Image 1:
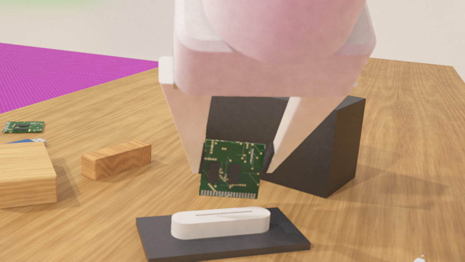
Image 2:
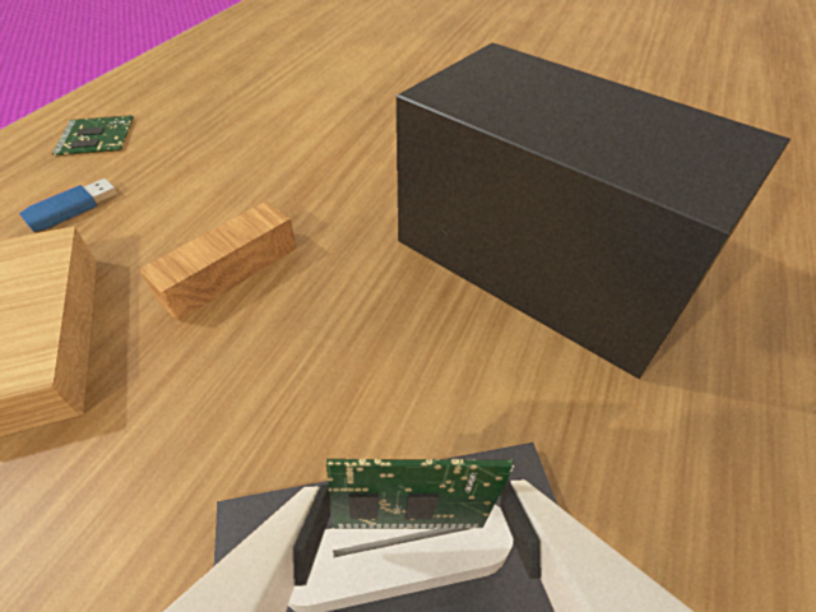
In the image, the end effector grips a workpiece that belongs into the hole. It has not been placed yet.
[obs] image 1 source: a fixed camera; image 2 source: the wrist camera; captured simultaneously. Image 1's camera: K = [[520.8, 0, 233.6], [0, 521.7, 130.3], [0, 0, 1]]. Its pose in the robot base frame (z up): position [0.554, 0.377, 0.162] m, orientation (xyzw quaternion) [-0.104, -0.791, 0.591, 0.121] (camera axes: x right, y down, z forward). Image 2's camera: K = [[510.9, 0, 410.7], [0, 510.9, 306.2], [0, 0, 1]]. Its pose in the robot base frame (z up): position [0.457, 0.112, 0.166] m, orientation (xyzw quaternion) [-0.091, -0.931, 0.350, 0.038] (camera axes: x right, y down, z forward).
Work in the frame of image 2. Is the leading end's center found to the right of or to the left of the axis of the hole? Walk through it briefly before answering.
Leading end at (409, 526), hole at (403, 539)
Gap along the axis ≈ 12.1 mm
Pushed straight in, it lands at (409, 540)
Its miss has a component of 5.0 px to the right
Scale that way ≈ 3.45 px/mm
Offset = 5.0 / 3.45 = 1.4 mm
=> Right
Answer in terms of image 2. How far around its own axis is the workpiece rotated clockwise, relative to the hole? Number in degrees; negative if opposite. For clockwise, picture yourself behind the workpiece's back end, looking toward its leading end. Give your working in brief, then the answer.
Across its leading end, its midline runs from (334, 526) to (482, 525)
Matched to the hole, that would run from (334, 539) to (479, 513)
So it's rolled about 10° clockwise
=> 10
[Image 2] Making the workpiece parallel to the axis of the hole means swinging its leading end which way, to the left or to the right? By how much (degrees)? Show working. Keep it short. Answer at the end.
Leading end at (409, 526)
30 mm back along its center line: (417, 480)
If it were straight, that would be at (409, 481)
The difference has a component of 8.2 px to the right
At about 4.38 px/mm, that's 8.2 / 4.38 = 1.9 mm
Its back end leans asin(1.9 / 30) = 4° that way, so its leading end points to the left
=> 4° right
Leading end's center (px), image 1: (228, 197)
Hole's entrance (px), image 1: (224, 213)
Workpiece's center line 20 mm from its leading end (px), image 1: (231, 169)
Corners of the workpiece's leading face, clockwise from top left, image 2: (334, 523), (481, 522), (482, 528), (334, 529)
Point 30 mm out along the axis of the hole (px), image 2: (403, 500)
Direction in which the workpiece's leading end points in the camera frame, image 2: [-0.07, 0.67, 0.74]
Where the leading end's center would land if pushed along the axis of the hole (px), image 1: (227, 213)
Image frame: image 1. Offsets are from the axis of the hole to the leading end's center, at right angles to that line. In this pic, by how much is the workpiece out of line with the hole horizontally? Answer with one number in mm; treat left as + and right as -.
-1.5 mm
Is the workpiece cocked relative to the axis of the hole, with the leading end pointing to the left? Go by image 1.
Yes
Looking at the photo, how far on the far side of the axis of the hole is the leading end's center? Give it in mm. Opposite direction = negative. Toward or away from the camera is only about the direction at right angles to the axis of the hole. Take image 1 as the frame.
0.0
